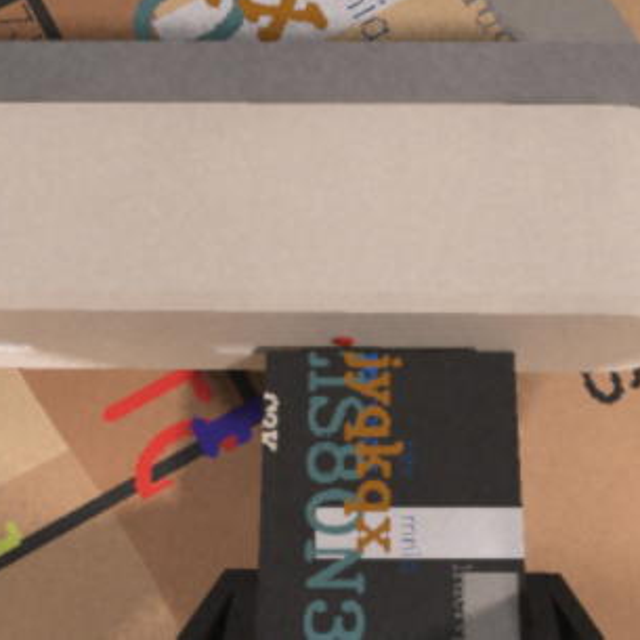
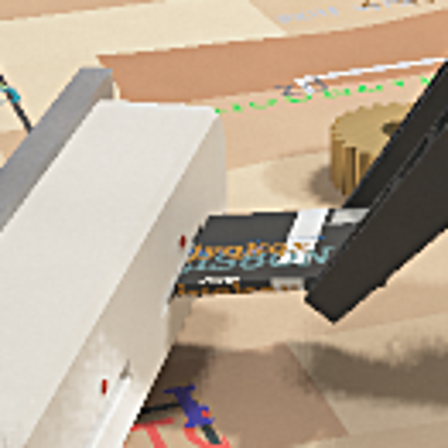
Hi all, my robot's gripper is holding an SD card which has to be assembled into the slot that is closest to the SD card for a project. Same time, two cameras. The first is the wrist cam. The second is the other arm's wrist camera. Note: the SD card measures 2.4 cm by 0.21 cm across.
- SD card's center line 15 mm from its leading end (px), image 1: (390,508)
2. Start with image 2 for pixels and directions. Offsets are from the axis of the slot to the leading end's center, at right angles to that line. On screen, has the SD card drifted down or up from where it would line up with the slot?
Up
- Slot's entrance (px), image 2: (183,268)
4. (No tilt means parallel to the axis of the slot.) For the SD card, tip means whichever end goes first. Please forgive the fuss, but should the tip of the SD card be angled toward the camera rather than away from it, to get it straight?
Yes
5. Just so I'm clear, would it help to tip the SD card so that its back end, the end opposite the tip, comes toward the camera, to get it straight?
No
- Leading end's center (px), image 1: (389,354)
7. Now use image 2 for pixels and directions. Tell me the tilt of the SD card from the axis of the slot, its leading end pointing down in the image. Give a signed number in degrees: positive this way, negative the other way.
7
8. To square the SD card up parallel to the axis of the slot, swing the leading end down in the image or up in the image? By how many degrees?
7° up
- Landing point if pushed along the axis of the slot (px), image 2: (189,254)
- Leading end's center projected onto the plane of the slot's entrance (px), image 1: (389,350)
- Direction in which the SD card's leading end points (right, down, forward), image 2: [-0.98, 0.03, 0.20]
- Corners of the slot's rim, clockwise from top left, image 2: (201,226), (201,240), (163,313), (162,298)
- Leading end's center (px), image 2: (192,254)
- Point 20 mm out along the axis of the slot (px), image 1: (341,564)
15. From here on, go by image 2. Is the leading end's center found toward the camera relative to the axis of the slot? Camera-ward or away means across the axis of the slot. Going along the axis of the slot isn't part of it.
No
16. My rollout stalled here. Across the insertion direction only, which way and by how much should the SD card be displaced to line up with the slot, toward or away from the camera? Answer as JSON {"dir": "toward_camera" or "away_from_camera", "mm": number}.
{"dir": "toward_camera", "mm": 4}
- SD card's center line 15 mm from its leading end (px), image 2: (286,249)
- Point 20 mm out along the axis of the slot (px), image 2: (311,278)
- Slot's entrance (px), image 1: (344,350)
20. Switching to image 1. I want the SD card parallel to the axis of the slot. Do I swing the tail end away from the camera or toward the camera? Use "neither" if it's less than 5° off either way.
Away
